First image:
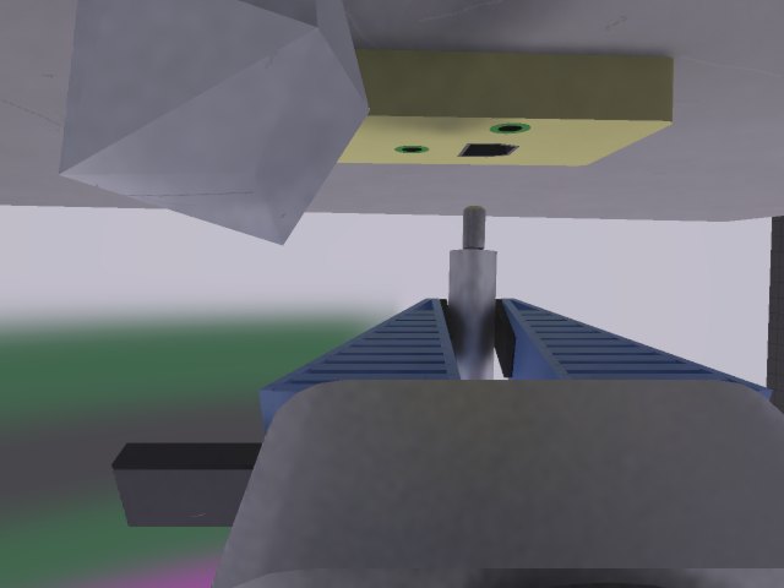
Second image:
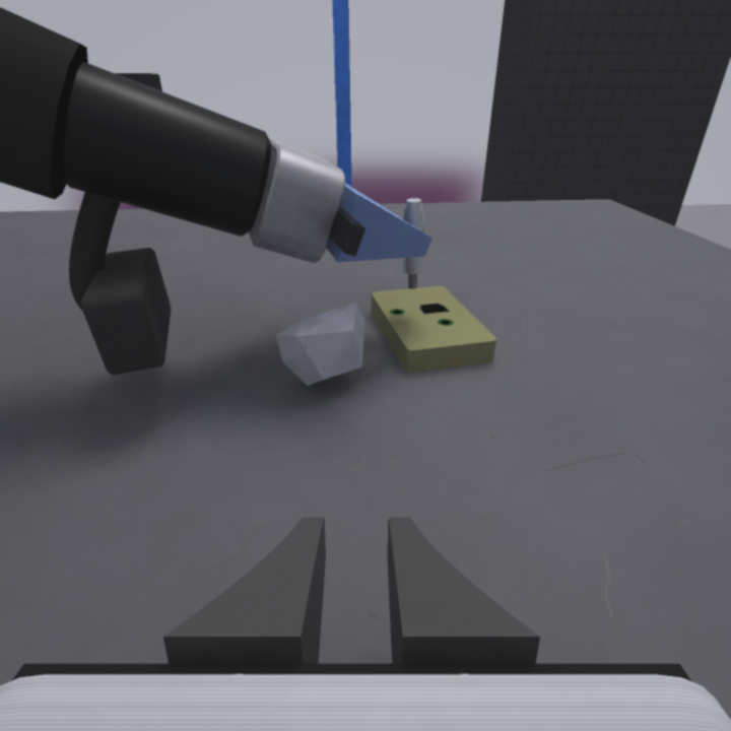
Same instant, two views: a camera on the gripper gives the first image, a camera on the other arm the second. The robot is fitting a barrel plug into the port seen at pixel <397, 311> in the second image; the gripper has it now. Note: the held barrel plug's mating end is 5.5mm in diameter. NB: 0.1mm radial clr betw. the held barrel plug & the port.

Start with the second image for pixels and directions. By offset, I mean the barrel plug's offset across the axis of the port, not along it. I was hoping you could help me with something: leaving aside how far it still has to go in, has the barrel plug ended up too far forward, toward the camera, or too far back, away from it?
forward
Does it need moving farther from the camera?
Yes.
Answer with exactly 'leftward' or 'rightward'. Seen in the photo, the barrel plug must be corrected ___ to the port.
leftward
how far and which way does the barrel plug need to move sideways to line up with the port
9 mm left
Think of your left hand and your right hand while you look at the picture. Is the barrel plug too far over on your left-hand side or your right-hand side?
It's too far over on the right-hand side.
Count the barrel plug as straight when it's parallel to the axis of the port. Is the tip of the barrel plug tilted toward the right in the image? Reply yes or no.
yes
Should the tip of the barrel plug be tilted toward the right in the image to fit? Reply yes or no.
no
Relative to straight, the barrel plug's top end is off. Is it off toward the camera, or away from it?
toward
